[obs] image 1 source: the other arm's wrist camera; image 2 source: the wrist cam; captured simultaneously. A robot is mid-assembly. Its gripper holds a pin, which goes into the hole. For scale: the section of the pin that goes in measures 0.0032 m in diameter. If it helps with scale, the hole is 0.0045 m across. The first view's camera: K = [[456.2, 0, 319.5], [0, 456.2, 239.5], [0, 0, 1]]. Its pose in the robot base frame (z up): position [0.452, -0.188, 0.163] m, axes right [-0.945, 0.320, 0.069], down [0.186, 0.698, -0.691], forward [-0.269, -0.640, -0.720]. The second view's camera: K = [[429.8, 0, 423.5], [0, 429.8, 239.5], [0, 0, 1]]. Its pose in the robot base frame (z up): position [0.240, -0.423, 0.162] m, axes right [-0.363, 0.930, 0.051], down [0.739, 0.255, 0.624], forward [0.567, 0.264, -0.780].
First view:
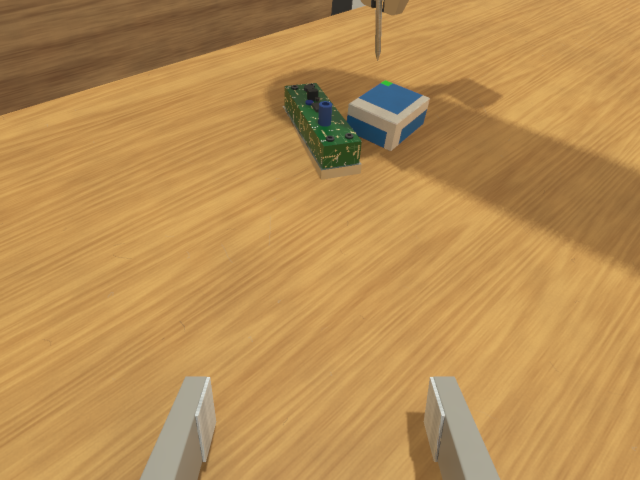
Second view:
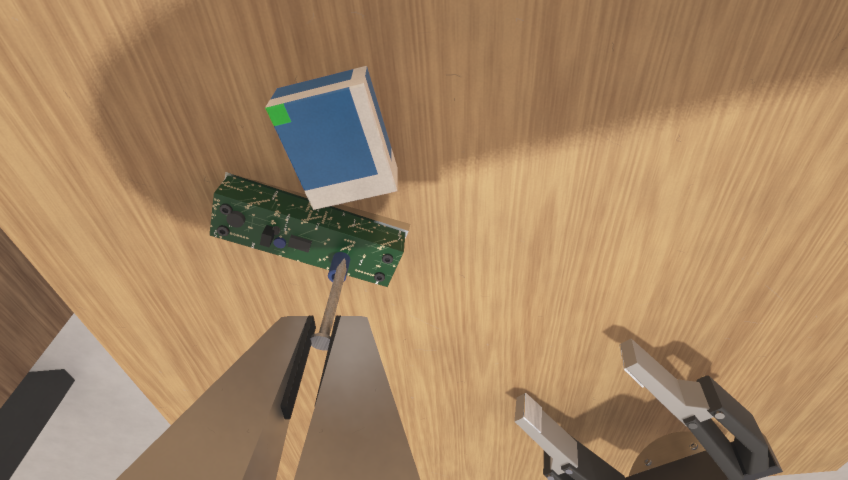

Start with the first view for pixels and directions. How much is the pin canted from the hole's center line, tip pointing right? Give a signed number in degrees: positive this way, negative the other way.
+6

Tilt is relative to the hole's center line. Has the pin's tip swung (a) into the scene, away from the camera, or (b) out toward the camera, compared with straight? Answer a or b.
a

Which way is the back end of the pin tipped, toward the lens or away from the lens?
Toward the lens

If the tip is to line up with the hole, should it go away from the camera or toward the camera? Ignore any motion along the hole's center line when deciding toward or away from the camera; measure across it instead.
Toward

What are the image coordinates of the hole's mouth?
[325, 103]

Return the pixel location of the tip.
[377, 60]

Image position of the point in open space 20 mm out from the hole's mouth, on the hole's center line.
[327, 68]

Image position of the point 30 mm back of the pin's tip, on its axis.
[379, 2]

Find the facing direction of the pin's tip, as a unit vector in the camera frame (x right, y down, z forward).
[0.06, 0.71, 0.70]

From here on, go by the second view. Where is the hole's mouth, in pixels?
[336, 277]

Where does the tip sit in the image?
[344, 258]

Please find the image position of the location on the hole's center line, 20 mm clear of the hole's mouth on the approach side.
[327, 313]

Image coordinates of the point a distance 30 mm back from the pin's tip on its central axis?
[323, 334]

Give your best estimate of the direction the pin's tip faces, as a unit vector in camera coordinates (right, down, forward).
[0.06, -0.68, 0.73]

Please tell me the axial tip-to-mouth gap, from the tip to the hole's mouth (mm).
21.5 mm

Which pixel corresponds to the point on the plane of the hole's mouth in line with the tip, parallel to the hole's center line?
[353, 222]

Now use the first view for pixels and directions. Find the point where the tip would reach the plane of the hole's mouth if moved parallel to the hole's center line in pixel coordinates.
[372, 97]
